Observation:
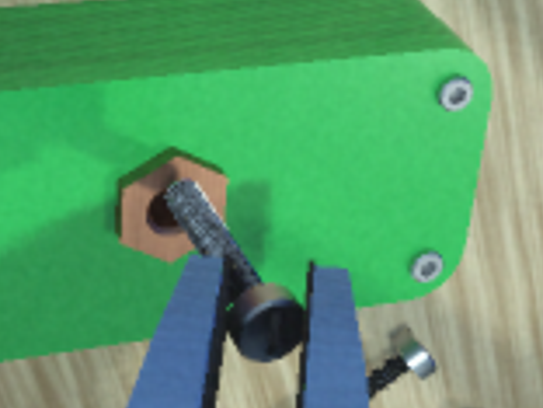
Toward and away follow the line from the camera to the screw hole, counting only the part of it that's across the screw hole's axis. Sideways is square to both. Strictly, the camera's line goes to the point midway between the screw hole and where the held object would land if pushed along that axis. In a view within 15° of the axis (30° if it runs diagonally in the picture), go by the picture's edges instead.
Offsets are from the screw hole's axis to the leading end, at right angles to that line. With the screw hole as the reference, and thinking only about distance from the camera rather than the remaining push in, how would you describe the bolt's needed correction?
Further from the camera
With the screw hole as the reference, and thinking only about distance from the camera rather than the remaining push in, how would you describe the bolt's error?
Closer to the camera than the target
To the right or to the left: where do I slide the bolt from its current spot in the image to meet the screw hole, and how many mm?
To the left, 1.7 mm
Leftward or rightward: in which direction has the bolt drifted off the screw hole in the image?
Rightward
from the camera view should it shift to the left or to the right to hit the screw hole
to the left
